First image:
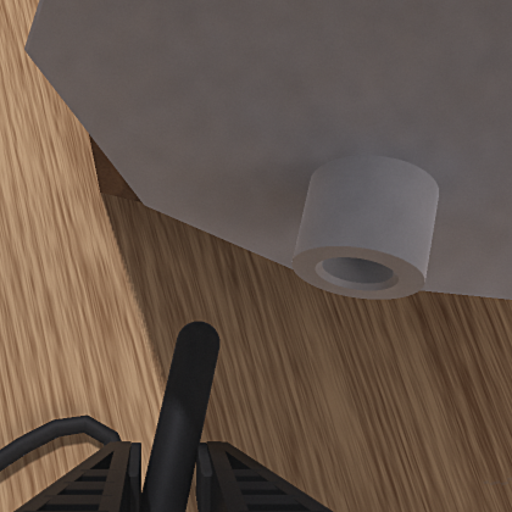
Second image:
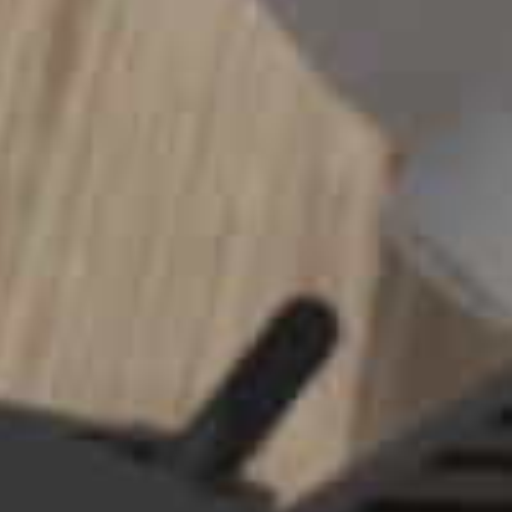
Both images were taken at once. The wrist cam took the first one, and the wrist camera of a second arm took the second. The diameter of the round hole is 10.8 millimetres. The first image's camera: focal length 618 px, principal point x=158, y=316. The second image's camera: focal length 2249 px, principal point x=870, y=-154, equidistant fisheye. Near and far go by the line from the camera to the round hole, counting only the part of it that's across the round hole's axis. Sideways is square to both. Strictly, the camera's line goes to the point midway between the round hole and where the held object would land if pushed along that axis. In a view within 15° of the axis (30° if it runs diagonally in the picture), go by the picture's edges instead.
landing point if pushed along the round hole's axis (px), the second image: x=361, y=263
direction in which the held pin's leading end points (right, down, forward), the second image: [0.54, -0.71, 0.45]
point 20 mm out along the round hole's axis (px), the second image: x=326, y=415
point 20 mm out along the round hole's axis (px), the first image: x=332, y=397
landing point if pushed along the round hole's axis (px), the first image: x=210, y=293
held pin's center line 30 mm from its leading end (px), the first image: x=169, y=474
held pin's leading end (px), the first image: x=202, y=322
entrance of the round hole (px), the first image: x=356, y=274
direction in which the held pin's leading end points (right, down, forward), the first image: [0.22, -0.94, 0.26]

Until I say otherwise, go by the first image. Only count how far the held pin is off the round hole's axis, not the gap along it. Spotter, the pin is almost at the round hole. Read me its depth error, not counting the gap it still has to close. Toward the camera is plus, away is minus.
-24.4 mm

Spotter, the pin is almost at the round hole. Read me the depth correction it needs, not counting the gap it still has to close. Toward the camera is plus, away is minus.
+24.4 mm
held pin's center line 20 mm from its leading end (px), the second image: x=225, y=433
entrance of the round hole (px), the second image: x=446, y=270
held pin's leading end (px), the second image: x=328, y=303
